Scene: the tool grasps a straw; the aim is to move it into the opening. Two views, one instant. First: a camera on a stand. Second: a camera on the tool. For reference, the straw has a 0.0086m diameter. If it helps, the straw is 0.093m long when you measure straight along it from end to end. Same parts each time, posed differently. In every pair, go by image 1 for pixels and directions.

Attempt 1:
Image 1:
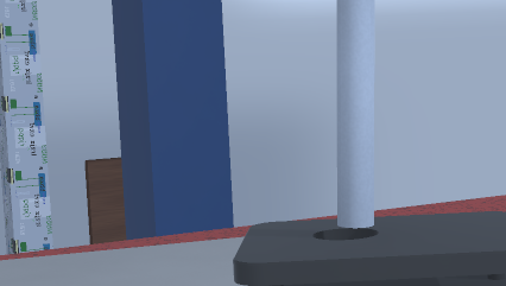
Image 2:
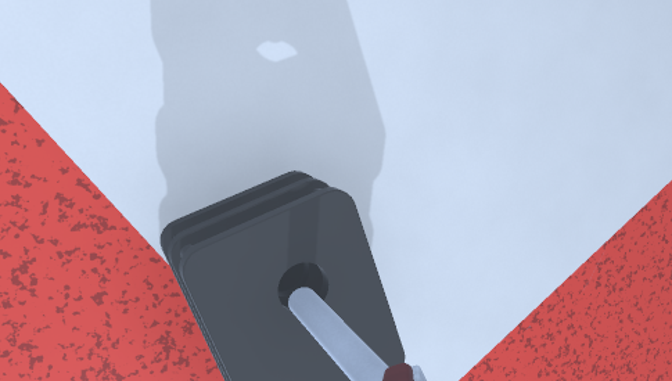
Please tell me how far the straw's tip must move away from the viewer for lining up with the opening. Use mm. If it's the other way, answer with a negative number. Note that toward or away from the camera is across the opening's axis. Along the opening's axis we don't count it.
2.2

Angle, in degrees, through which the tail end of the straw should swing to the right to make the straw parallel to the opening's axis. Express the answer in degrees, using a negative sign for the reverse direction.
-2

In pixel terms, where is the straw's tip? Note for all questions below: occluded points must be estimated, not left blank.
(355, 224)

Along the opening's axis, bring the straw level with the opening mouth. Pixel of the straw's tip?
(356, 235)

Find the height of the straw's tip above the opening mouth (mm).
2.5 mm

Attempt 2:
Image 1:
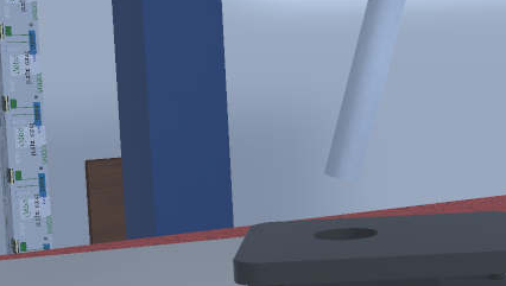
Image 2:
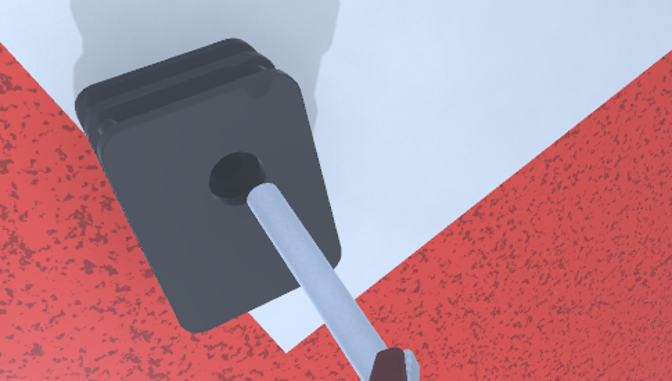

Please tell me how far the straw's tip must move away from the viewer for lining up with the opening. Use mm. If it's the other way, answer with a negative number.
-2.0

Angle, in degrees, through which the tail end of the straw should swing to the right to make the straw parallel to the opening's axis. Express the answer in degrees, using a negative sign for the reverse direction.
-17

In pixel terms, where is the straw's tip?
(341, 177)

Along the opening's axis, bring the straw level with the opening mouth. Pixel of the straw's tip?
(344, 232)

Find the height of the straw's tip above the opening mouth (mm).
13.2 mm
